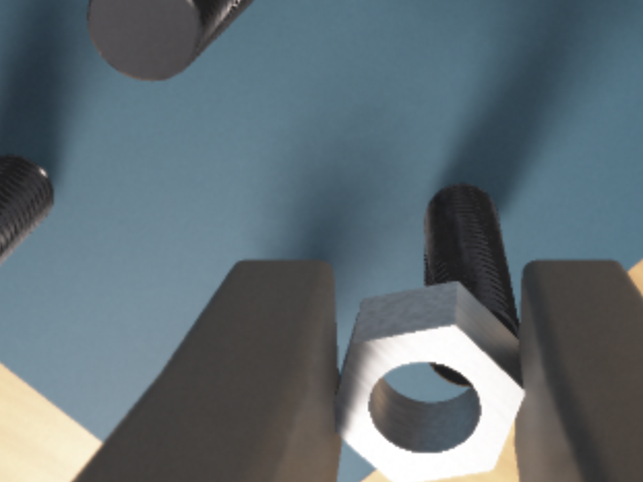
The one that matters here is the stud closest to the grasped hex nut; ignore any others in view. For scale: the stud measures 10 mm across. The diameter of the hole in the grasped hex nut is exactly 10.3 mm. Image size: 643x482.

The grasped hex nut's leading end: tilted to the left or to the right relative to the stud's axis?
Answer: right
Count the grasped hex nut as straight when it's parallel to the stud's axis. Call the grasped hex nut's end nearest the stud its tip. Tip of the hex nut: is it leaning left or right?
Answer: Right.
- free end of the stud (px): [472, 346]
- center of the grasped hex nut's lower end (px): [429, 358]
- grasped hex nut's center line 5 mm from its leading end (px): [426, 387]
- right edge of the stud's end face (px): [521, 344]
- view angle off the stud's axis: 28°
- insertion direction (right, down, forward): [0.00, -0.45, 0.89]
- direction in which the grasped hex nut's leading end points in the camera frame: [0.05, -0.51, 0.86]
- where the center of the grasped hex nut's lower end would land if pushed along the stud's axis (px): [429, 349]
